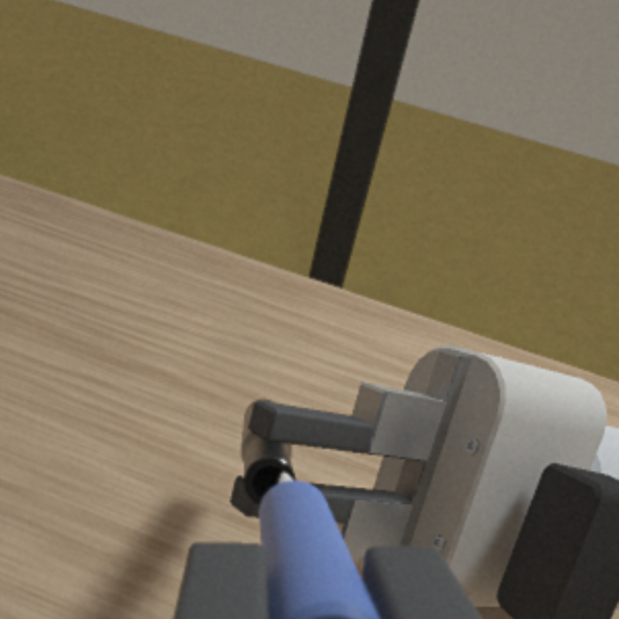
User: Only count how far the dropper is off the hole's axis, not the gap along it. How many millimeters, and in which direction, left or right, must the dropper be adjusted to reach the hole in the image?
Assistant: 3 mm, left

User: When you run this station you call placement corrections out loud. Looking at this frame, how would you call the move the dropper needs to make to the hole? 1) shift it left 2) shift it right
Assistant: 1

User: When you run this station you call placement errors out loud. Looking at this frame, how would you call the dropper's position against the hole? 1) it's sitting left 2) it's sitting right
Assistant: 2

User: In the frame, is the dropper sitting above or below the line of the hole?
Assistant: Above
